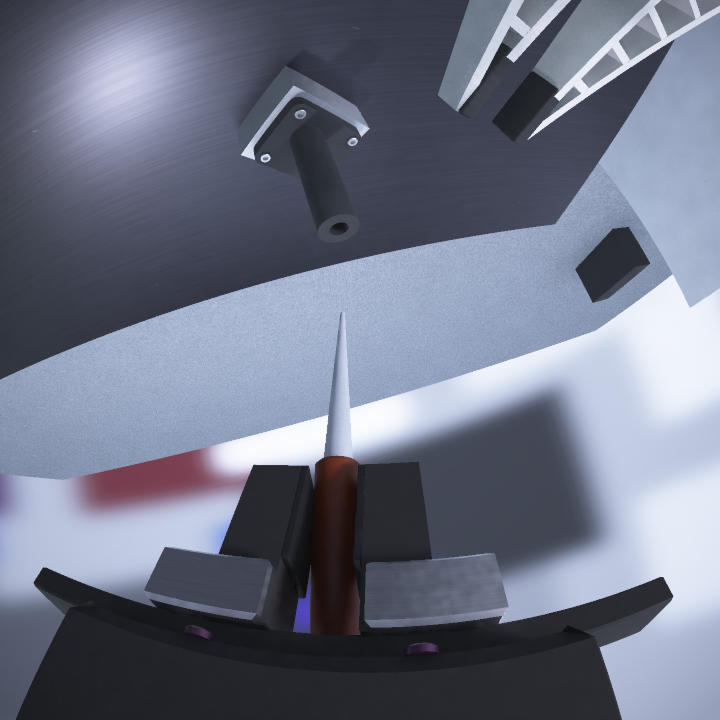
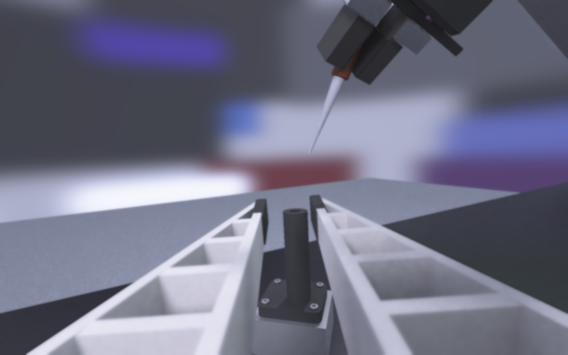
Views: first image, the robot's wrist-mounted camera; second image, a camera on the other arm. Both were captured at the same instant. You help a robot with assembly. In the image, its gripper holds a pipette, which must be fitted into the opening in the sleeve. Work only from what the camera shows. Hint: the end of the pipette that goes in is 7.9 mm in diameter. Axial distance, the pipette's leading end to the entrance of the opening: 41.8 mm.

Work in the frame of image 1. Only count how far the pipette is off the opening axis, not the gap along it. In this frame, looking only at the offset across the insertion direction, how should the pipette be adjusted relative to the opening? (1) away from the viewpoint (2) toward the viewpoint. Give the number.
1

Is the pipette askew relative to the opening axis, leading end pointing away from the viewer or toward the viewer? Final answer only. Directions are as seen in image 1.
Away

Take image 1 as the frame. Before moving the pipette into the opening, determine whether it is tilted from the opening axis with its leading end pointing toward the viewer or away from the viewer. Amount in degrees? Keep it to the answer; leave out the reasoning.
21.1° away

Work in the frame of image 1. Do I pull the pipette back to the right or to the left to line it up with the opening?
right

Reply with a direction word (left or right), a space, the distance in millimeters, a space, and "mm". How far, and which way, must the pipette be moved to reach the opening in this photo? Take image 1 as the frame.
right 8.7 mm
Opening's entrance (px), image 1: (338, 229)
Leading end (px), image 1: (342, 313)
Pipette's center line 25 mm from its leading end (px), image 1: (340, 372)
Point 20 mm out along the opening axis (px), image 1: (352, 266)
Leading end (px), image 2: (309, 153)
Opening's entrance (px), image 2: (295, 211)
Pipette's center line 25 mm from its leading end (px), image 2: (322, 119)
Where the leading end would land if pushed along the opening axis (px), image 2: (311, 210)
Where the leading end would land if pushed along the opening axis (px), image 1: (314, 224)

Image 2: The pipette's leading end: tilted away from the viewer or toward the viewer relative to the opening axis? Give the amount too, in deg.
7.9° away

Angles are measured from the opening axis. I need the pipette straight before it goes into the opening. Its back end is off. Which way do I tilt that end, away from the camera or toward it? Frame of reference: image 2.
Away from the camera.
